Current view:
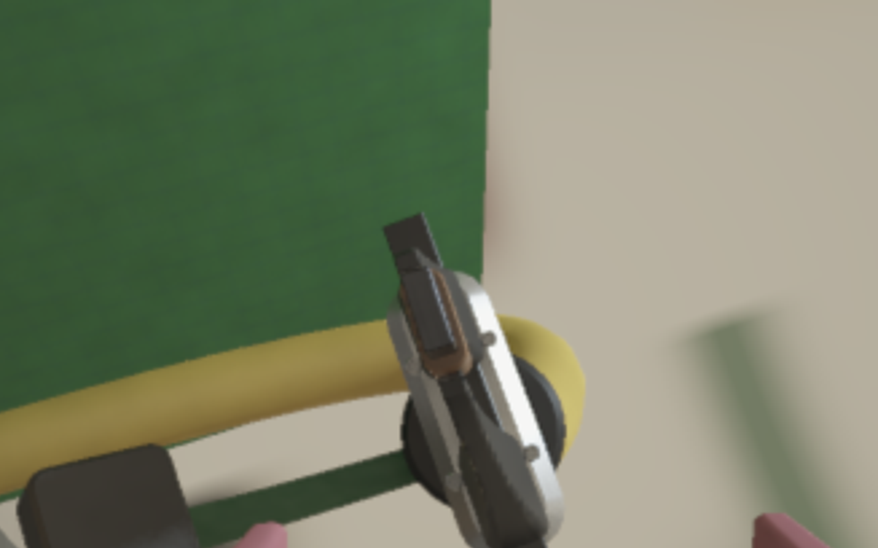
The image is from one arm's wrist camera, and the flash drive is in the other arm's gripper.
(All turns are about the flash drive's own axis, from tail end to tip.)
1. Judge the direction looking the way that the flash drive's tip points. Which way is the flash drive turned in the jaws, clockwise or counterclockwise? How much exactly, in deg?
counterclockwise, 2.2°
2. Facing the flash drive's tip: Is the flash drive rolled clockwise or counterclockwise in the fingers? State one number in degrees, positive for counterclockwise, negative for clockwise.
-2.2
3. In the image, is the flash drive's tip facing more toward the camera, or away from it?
toward
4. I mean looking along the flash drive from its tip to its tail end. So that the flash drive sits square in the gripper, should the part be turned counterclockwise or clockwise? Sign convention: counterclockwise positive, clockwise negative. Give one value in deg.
+2.2
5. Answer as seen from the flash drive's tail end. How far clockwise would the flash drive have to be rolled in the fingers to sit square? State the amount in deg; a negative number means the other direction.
+2.2
